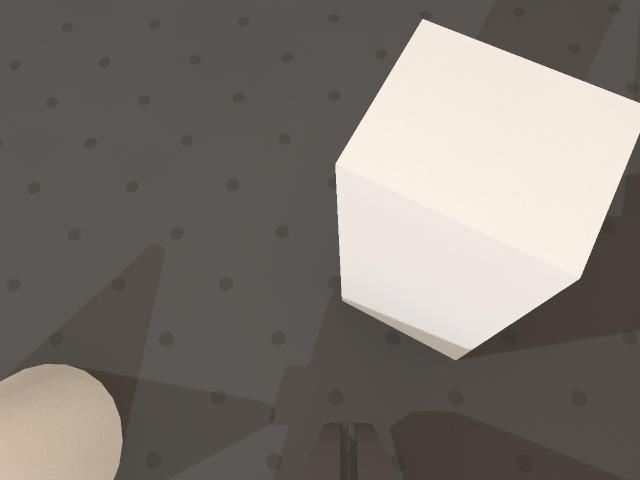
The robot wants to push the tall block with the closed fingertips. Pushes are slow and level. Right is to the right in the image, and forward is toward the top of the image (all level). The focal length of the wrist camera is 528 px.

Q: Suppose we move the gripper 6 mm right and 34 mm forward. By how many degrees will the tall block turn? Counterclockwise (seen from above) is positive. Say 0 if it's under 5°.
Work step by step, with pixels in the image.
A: The push goes from (348, 428) to (368, 283).
In the image, it goes mostly up.
The center of mass is at (443, 236). Projected to the push's height, it's at (426, 271).
The push's line passes left of the center of mass.
Pushing up, left of the center of mass, turns it clockwise.
Answer: -15

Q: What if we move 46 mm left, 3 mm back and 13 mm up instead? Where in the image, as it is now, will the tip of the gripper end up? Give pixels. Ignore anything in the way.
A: (126, 444)
